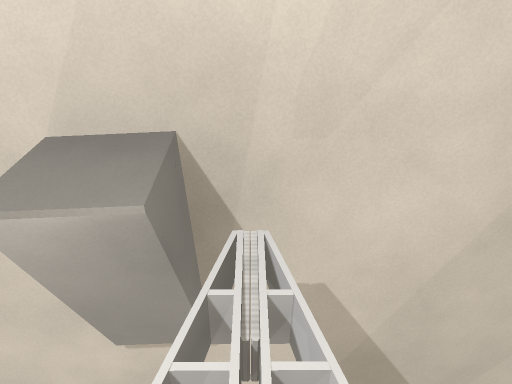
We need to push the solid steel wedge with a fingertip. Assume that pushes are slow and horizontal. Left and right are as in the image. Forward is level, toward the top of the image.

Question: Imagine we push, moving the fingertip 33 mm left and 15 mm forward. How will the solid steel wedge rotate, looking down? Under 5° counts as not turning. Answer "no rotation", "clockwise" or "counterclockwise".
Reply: counterclockwise

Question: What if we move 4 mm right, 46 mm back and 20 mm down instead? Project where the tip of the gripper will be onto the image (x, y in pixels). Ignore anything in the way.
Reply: (261, 307)
